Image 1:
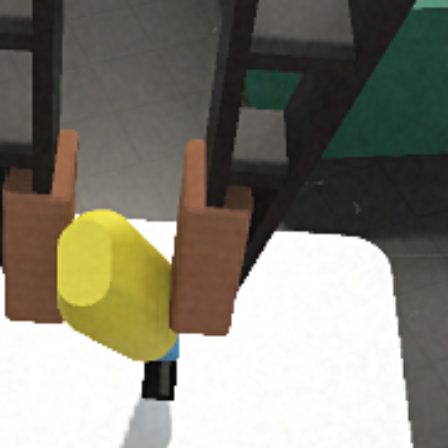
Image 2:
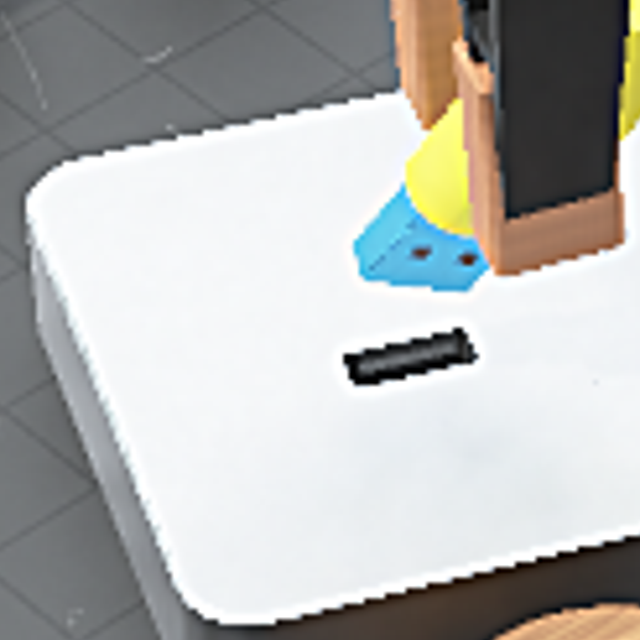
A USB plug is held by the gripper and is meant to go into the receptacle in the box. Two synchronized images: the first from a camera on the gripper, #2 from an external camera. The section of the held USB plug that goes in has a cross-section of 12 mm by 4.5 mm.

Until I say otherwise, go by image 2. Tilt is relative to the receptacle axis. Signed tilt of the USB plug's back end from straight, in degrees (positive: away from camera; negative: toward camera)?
-9°
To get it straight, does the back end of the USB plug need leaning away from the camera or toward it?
Away from the camera
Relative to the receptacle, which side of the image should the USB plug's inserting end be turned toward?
Right
